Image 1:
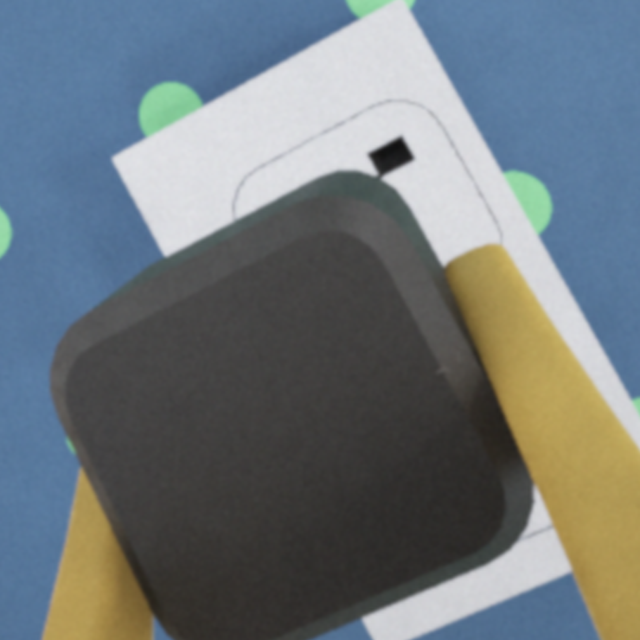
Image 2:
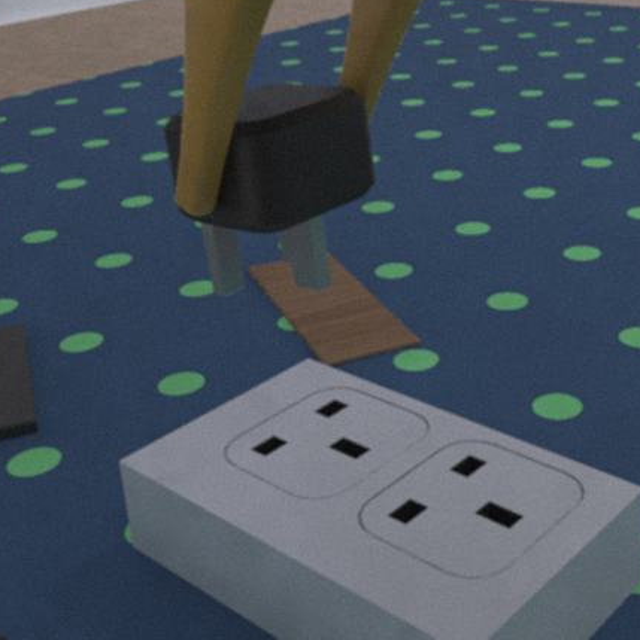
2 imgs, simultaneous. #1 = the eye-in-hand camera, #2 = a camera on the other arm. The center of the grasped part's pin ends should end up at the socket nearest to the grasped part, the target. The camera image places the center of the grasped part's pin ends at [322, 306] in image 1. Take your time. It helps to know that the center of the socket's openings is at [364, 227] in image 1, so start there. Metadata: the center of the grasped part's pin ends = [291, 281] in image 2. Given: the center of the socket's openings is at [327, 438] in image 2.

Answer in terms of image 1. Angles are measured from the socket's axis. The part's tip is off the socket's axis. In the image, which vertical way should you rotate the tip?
Up
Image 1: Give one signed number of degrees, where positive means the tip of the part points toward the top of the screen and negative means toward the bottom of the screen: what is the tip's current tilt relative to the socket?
-3.3
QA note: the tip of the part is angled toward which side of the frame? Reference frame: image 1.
Right
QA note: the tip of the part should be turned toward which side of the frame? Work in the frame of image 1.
Left
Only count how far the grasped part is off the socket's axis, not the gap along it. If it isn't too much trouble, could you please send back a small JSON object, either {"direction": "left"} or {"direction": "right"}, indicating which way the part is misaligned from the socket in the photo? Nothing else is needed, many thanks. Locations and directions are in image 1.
{"direction": "left"}
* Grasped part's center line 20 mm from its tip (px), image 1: [305, 354]
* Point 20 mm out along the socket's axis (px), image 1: [363, 256]
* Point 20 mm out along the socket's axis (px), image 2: [321, 367]
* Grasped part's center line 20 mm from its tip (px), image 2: [279, 201]
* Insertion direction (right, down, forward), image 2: [0.05, 0.94, 0.33]
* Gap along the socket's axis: 44.1 mm
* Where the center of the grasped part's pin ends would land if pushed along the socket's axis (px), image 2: [307, 444]
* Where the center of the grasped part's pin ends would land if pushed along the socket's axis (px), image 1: [336, 228]
